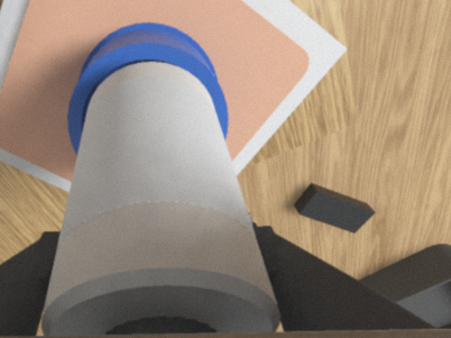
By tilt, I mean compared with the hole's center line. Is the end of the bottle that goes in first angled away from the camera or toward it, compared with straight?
toward
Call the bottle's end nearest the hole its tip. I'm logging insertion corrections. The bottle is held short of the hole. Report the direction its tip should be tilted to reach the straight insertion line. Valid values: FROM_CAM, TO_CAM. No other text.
FROM_CAM
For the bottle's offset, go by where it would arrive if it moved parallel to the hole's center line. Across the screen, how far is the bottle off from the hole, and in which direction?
1.2 mm to the right
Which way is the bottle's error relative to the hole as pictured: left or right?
Right
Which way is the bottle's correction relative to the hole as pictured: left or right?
Left
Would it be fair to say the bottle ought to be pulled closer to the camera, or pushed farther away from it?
pushed
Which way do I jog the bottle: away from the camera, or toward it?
away
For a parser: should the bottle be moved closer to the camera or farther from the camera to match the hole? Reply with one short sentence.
It should be moved farther from the camera.
